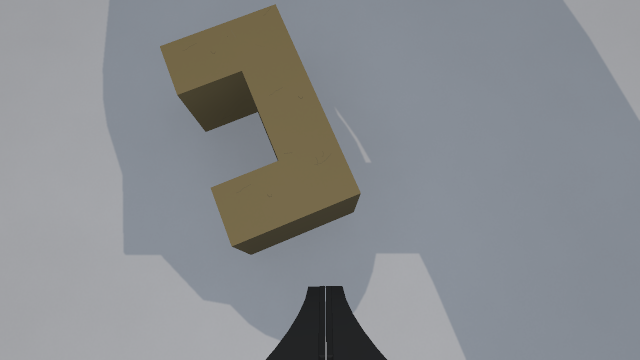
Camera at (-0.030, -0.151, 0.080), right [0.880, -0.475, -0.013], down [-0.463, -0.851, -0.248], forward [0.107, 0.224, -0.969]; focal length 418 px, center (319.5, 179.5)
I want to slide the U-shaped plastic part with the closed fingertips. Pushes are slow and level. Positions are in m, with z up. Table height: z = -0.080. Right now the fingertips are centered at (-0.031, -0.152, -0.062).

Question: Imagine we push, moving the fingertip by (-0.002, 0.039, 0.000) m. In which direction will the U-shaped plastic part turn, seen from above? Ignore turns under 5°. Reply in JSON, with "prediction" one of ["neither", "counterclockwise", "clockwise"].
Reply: {"prediction": "clockwise"}
